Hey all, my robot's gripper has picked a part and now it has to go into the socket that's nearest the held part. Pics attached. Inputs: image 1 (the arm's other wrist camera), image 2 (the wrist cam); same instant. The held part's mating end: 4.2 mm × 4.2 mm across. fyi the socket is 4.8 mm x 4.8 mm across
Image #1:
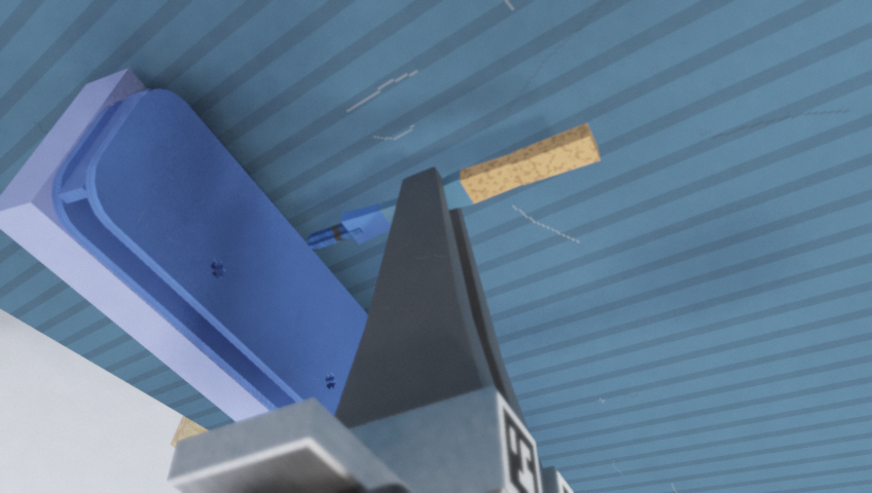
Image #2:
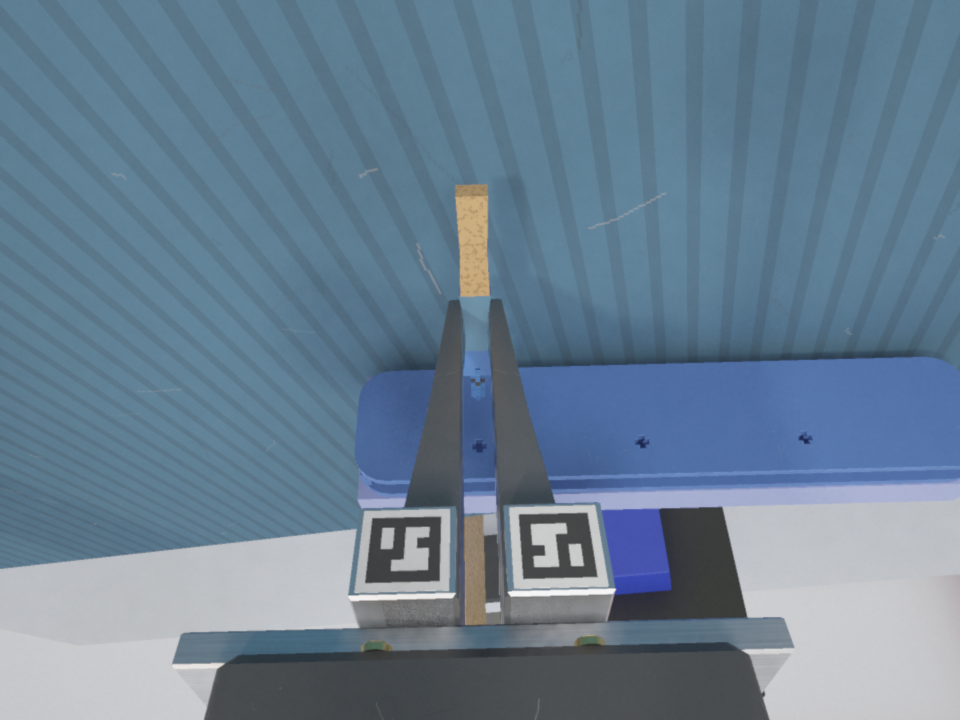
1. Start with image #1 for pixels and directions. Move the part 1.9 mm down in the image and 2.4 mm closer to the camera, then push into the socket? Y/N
No. Swing the part's back end 7 degrees down in the image and 8 degrees closer to the camera, pivoting on its tip. Then make that move, and guide it straight in.
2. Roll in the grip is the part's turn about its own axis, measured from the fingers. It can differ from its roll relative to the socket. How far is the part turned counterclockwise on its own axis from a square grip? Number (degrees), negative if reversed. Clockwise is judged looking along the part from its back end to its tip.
0
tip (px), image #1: x=310, y=243
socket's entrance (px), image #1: x=218, y=269
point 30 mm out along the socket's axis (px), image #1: x=308, y=251
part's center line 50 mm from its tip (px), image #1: x=492, y=178
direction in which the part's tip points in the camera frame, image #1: [-0.89, 0.30, 0.33]
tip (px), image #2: x=478, y=397
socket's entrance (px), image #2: x=479, y=445
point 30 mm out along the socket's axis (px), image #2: x=477, y=404
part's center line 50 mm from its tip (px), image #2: x=474, y=272
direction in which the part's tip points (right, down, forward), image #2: [0.02, 0.69, 0.73]
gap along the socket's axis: 29.2 mm
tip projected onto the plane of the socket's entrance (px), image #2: x=479, y=437
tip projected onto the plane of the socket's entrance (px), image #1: x=223, y=260
